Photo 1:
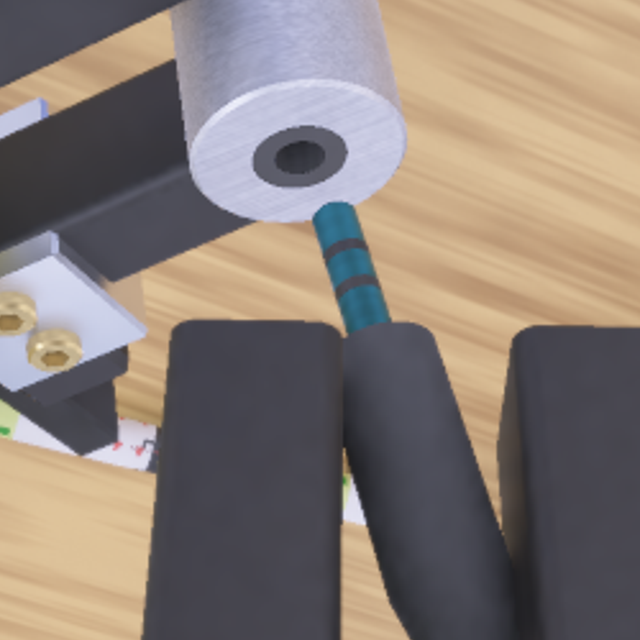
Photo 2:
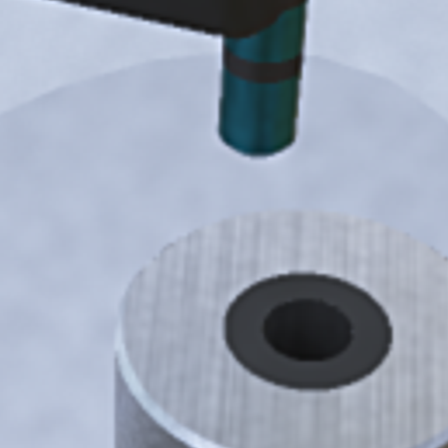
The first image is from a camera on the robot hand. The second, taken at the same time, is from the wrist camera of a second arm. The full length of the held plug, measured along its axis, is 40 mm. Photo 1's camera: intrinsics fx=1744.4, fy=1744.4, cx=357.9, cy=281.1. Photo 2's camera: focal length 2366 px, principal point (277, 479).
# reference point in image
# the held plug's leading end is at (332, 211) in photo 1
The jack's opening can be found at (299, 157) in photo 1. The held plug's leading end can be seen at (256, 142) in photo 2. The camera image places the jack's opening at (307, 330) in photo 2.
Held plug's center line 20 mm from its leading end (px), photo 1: (400, 425)
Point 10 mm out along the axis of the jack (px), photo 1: (317, 255)
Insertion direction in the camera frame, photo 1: [-0.15, -0.81, 0.57]
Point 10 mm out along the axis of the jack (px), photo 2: (322, 163)
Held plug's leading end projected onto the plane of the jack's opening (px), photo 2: (247, 286)
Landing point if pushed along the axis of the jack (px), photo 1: (316, 125)
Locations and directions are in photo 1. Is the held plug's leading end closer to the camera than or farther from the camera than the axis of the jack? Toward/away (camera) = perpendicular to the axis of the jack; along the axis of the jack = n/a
Closer
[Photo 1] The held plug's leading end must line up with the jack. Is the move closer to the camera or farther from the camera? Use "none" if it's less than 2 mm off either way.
Farther
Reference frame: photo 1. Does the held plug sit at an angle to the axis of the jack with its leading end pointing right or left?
Left
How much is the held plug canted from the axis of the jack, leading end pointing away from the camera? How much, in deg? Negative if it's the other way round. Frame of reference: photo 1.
1
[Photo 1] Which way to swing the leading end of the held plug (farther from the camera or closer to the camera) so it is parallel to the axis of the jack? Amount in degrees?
1 degree closer
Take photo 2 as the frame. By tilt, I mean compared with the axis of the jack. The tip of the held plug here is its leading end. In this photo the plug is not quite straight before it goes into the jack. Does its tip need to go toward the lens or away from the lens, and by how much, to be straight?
Away from the lens, 6°
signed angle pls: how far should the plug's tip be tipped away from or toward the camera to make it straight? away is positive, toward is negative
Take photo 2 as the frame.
+6°
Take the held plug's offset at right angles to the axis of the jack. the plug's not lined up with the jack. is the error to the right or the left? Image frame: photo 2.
to the left
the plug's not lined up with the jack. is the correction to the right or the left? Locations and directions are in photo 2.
to the right
